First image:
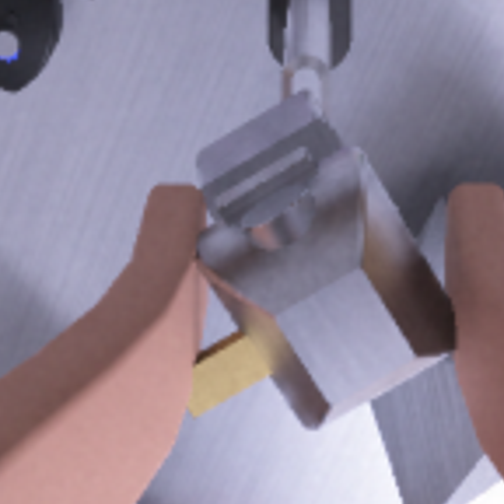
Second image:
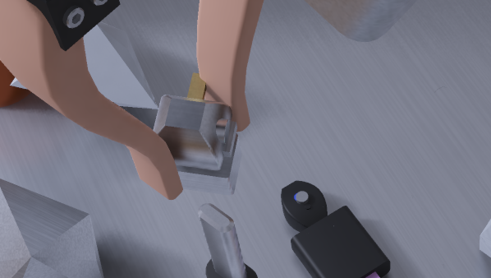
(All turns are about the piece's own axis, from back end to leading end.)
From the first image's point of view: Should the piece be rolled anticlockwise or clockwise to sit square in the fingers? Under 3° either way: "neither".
Clockwise
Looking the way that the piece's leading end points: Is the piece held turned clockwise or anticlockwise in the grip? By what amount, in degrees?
30° anticlockwise
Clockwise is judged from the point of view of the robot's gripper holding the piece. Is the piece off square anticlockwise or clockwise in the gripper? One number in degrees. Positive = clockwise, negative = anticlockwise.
-30
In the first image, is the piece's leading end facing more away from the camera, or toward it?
Away
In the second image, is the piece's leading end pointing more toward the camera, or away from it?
Away
